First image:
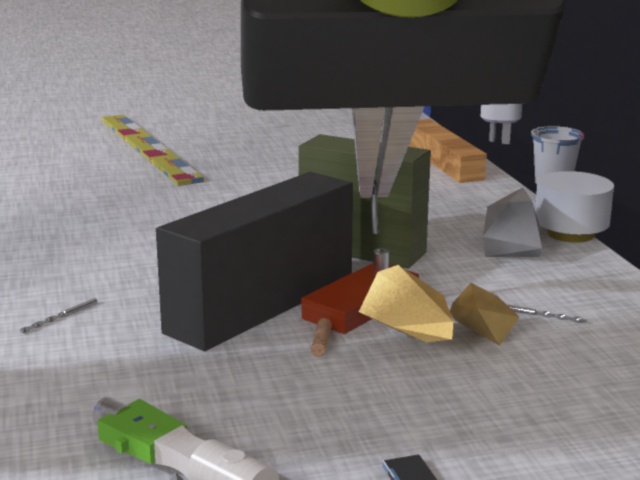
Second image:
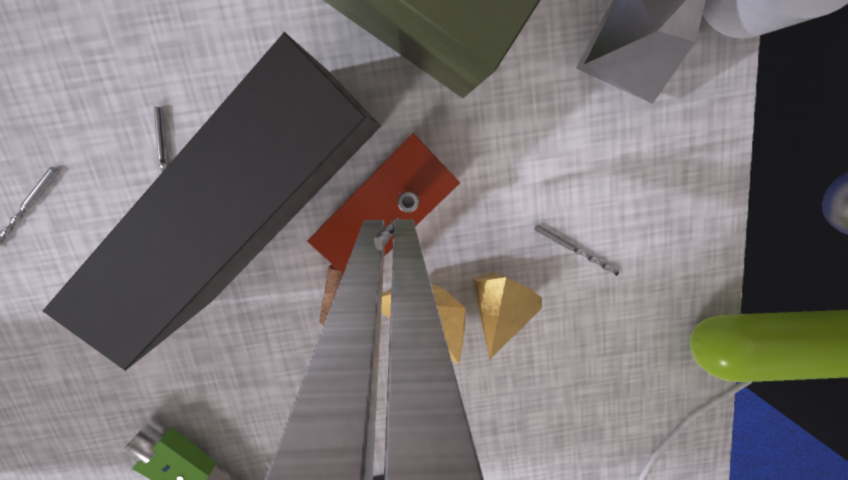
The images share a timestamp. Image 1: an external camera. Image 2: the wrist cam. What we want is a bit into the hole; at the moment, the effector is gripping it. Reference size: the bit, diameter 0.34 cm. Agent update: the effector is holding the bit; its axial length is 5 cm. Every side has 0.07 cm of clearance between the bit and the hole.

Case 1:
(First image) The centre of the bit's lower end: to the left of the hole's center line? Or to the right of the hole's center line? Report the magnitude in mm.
3 mm left

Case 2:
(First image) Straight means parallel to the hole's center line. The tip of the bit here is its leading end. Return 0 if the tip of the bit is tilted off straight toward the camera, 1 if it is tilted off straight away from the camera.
0

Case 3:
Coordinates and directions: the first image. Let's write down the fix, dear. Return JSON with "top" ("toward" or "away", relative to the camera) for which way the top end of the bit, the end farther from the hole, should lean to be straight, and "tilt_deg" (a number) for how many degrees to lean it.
{"top": "toward", "tilt_deg": 5}

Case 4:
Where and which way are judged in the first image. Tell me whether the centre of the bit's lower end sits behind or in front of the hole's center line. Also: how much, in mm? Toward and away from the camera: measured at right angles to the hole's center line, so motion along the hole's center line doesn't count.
6 mm in front

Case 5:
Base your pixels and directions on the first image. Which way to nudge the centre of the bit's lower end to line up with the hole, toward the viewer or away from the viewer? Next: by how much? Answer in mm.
6 mm away

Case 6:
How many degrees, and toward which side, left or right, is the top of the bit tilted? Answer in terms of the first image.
4 degrees, left
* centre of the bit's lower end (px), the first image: (375, 233)
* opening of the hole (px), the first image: (381, 250)
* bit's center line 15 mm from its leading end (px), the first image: (374, 206)
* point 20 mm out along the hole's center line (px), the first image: (382, 216)
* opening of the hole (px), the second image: (408, 202)
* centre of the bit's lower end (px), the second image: (396, 222)
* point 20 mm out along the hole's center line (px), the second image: (407, 211)
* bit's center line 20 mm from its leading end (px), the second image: (390, 228)
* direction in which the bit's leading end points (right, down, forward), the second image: [0.01, -0.15, 0.99]
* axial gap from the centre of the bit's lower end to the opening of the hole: 12 mm
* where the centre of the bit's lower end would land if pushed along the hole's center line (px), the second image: (397, 215)
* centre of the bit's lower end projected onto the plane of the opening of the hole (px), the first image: (374, 254)

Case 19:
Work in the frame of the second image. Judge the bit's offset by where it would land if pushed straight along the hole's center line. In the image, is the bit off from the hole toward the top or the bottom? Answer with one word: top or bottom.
bottom

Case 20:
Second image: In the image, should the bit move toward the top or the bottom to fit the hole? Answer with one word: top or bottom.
top
